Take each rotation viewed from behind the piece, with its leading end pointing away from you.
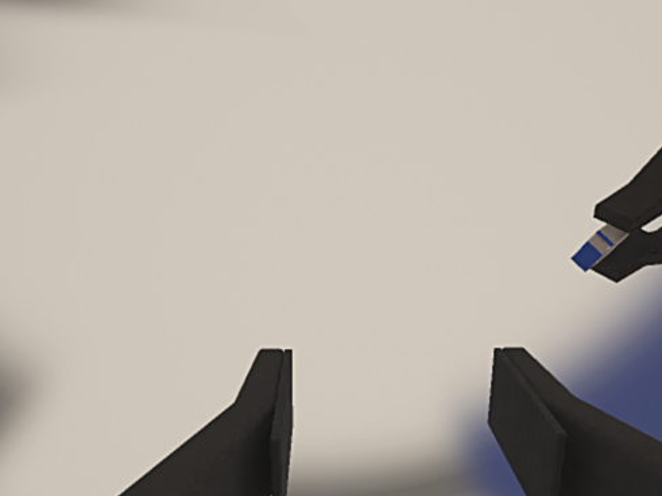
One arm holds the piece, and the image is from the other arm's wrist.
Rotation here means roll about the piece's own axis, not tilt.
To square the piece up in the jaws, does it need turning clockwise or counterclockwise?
Clockwise
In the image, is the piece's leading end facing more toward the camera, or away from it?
Toward
